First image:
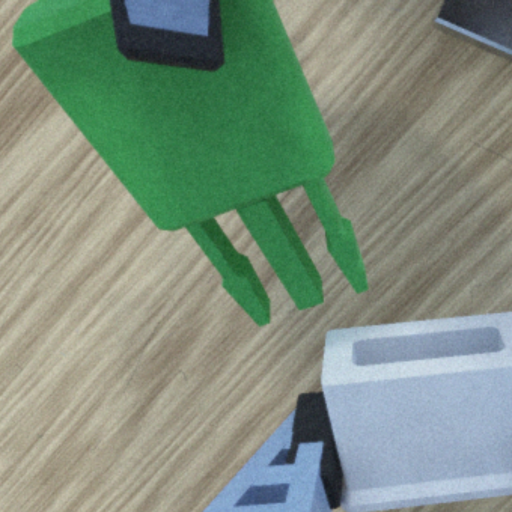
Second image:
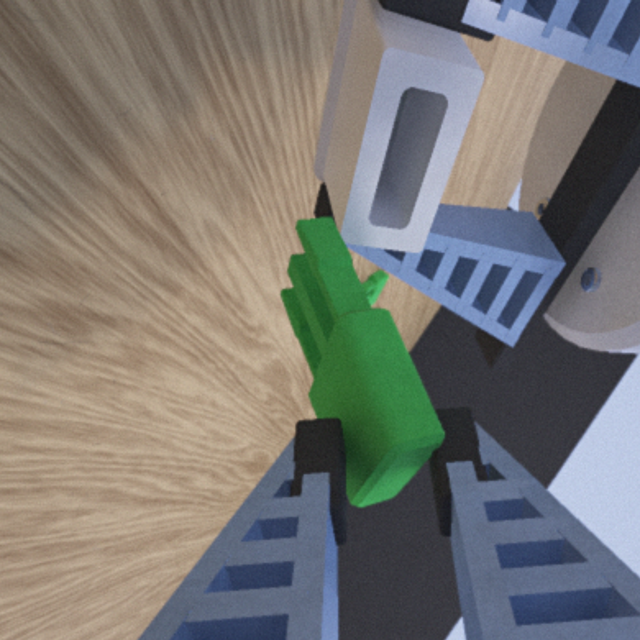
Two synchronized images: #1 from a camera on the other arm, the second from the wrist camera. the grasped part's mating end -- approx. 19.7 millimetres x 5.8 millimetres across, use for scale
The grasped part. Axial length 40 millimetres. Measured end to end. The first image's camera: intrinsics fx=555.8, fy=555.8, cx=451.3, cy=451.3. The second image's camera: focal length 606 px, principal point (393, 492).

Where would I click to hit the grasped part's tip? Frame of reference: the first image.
(312, 296)

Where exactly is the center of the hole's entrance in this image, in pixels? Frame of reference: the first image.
(427, 345)

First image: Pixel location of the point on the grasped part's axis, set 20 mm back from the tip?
(239, 174)

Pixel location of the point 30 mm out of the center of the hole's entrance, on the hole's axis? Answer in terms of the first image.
(405, 91)

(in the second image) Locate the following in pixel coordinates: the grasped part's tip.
(304, 259)

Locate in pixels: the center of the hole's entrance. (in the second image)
(405, 165)

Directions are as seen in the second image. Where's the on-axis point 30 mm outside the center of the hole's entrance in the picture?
(456, 295)

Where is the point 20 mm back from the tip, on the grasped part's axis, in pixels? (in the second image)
(348, 363)

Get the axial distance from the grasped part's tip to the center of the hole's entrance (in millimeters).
3 mm

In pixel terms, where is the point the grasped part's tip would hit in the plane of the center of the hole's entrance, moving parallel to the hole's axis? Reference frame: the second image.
(302, 248)

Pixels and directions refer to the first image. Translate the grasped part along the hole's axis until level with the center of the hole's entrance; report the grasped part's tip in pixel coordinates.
(316, 313)

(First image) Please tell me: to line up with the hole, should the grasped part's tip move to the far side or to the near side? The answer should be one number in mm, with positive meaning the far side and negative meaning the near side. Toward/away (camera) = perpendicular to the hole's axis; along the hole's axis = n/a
-14

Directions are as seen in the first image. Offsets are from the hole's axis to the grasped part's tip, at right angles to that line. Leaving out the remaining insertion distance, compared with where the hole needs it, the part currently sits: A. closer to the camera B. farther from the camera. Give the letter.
B

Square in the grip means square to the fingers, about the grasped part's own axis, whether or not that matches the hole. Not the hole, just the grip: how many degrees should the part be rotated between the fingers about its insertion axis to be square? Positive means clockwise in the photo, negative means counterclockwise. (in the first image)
-20°

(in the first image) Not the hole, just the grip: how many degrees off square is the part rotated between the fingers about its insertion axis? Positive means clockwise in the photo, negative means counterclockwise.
20°

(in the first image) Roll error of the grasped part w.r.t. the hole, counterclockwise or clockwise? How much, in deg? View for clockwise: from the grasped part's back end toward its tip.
counterclockwise, 2°

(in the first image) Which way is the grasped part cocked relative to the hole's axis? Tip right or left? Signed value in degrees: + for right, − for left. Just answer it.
14

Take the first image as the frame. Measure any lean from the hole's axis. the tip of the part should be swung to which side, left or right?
left

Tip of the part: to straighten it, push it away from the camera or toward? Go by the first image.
Toward

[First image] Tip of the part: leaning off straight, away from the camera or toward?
Away
